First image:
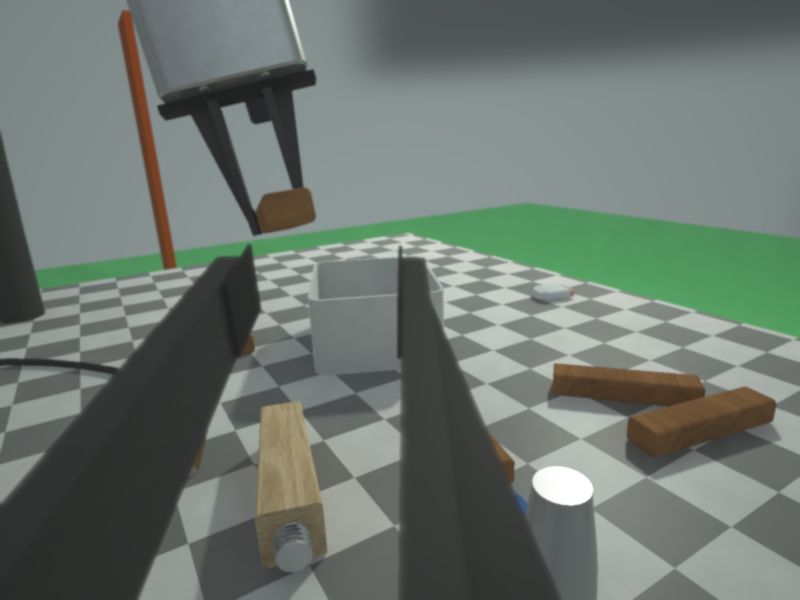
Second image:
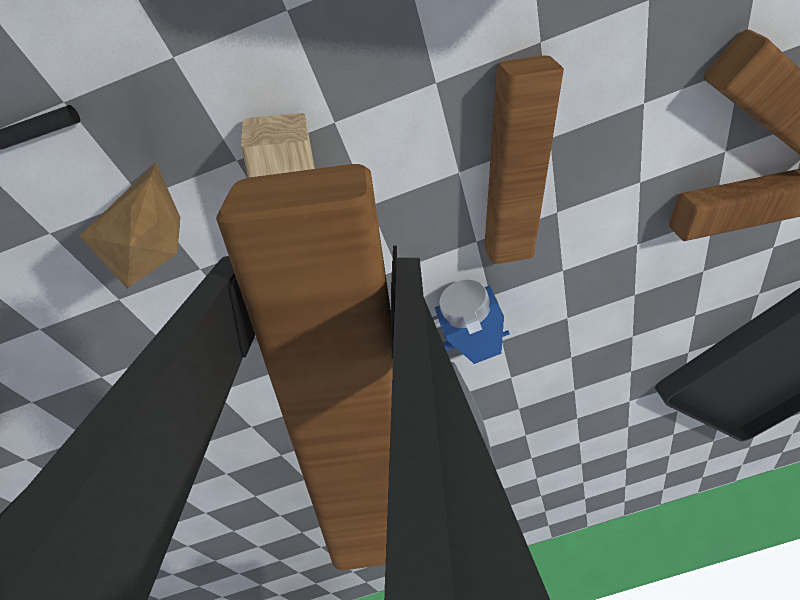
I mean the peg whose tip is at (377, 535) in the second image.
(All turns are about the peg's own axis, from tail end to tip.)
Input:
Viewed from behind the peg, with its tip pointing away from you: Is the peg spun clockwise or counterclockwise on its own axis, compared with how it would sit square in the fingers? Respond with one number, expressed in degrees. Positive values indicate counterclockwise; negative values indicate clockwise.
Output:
+5
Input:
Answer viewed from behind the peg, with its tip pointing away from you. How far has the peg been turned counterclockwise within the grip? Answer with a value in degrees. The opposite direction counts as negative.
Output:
+5
